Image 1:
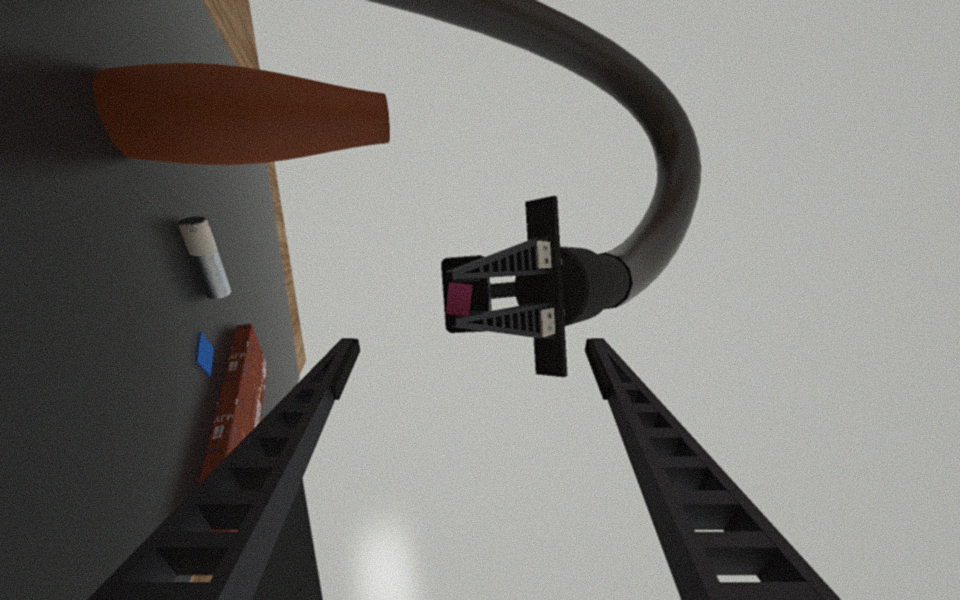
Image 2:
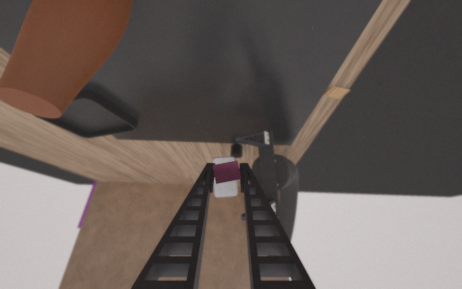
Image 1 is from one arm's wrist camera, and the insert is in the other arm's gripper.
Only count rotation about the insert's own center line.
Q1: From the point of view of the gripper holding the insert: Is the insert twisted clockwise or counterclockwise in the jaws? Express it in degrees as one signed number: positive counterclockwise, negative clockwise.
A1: +11

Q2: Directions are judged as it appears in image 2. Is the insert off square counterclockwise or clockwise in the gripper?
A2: counterclockwise
